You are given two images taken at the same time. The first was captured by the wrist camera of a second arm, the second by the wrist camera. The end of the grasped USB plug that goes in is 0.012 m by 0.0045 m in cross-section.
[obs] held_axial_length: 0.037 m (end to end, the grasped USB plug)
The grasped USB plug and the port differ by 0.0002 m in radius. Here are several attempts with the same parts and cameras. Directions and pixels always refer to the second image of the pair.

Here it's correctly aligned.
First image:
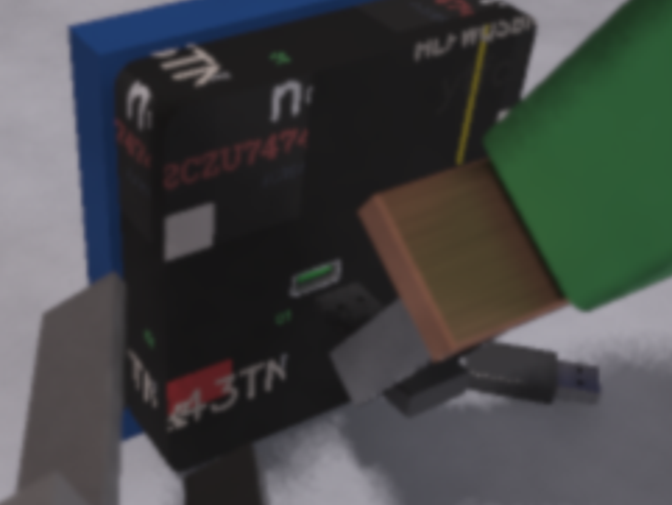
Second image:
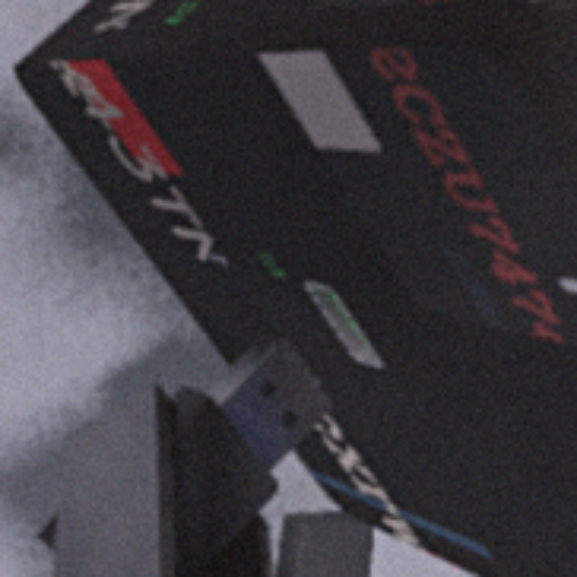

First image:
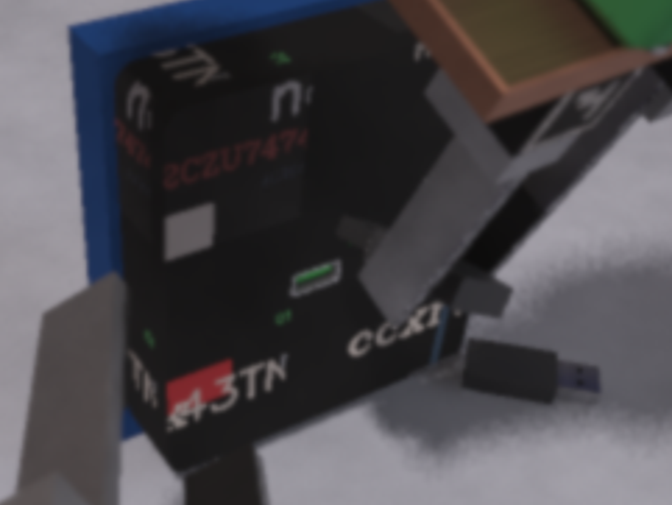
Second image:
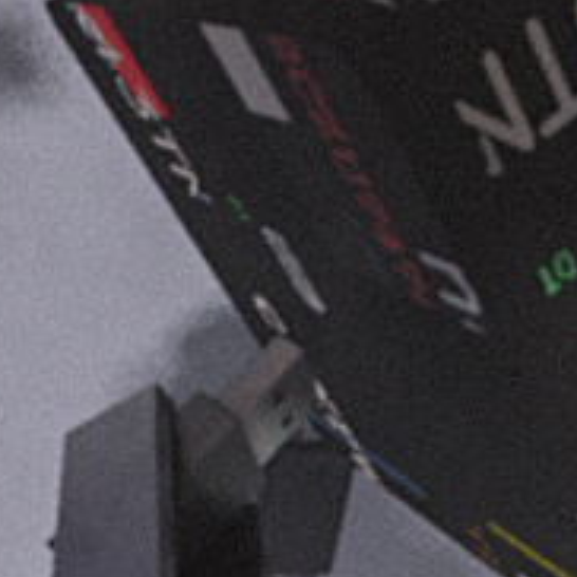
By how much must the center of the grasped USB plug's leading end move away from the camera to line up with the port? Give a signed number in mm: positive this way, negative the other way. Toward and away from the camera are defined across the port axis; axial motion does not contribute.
17.8

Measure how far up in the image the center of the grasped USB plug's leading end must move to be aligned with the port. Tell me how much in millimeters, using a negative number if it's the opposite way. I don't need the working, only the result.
10.6

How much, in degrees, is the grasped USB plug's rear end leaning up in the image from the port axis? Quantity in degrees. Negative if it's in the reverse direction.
-7

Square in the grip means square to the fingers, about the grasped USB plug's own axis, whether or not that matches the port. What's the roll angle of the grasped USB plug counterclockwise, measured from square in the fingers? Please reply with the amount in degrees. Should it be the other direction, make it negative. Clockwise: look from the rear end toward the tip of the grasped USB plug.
-28

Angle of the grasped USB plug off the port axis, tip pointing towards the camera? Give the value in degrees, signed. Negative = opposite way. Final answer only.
-7

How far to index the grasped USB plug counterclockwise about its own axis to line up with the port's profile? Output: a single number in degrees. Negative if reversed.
28
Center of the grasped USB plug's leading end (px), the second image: (301, 368)
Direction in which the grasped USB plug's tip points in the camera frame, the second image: [0.69, -0.69, 0.23]

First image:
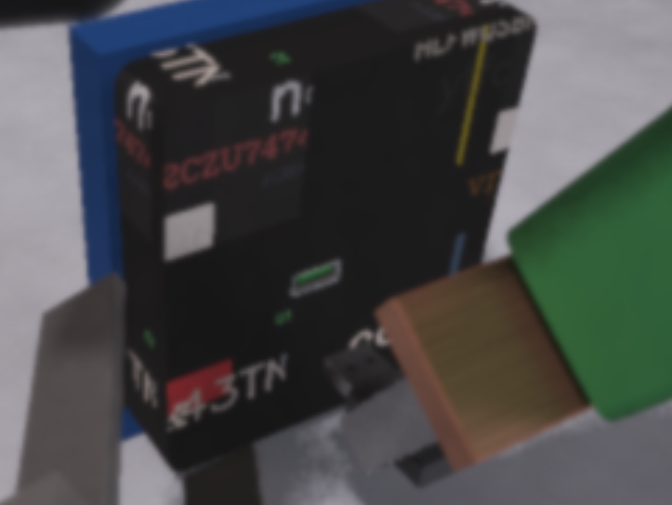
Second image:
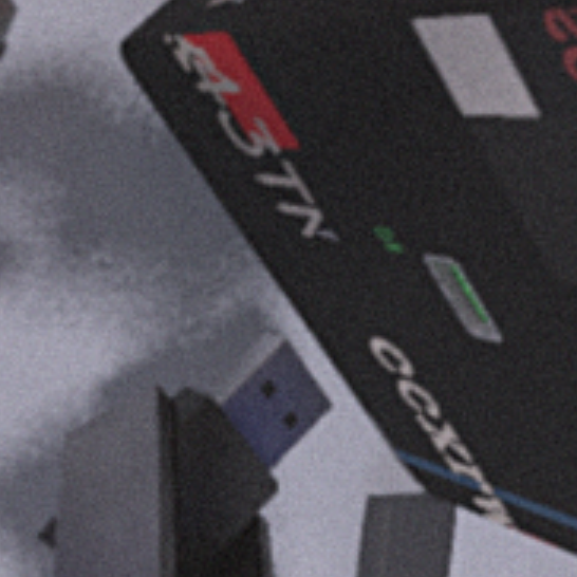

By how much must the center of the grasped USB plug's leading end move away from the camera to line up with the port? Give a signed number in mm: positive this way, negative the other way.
-2.5

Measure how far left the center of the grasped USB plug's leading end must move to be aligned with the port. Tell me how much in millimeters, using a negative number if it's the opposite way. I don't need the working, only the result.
-8.3

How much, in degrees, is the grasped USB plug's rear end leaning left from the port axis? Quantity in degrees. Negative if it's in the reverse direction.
0

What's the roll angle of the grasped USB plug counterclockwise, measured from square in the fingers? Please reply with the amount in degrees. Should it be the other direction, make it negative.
-1

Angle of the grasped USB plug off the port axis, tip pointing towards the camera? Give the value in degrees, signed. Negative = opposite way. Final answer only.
0

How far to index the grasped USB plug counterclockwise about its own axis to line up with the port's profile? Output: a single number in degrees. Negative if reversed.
1
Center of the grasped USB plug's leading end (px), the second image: (301, 368)
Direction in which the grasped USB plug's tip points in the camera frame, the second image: [0.69, -0.69, 0.23]

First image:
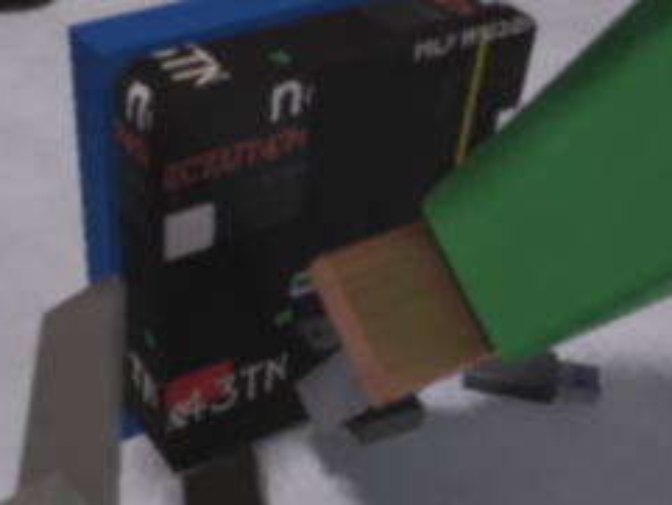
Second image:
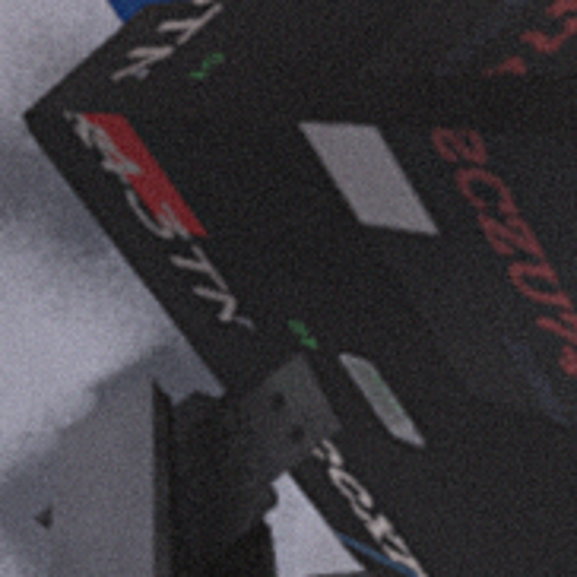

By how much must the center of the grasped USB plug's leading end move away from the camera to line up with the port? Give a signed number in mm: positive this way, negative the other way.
-12.2

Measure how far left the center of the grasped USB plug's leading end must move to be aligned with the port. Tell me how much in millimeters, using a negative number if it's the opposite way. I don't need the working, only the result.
-7.0

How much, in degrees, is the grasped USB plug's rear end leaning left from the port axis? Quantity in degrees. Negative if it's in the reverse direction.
6

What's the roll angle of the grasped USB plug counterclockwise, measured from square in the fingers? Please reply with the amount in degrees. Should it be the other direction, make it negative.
1

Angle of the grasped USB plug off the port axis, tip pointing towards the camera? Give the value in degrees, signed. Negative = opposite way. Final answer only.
-4

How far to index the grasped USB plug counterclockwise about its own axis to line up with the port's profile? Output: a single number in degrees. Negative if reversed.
-1
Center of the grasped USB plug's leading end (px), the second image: (312, 386)
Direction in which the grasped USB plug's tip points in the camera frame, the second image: [0.75, -0.60, 0.28]
